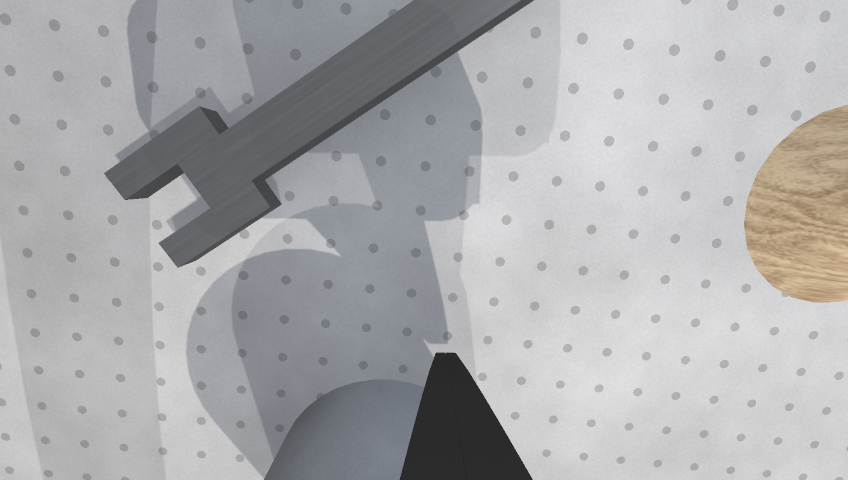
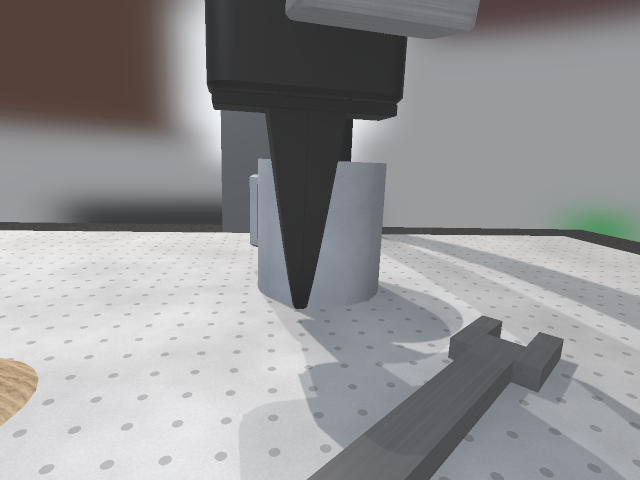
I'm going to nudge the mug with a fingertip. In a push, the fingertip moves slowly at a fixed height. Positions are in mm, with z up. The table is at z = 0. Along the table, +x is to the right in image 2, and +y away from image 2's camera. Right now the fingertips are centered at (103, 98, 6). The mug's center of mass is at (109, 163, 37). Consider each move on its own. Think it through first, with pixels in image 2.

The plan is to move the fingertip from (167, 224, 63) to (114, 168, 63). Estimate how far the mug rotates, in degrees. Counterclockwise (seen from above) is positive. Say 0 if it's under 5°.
Center of mass: (313, 234)
Path: (381, 194) to (322, 198)
Looking along the push, its line passes 1 mm left of the center of mass.
That leaves almost no lever to turn it.
Answer: 0

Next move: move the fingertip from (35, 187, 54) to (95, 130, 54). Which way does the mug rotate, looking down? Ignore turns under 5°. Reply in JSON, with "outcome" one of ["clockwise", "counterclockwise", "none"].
Center of mass: (313, 234)
Path: (218, 203) to (290, 216)
Looking along the push, its line passes 34 mm right of the center of mass.
Pushing on the right turns it counterclockwise.
Answer: {"outcome": "counterclockwise"}

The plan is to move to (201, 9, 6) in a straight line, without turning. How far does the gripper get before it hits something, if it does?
Path of the gripper's tip: (299, 307) to (573, 416)
Height above the table: 6 mm to 6 mm
After 87 mm, a finger hits the wrench at (458, 359).
Answer: About 87 mm
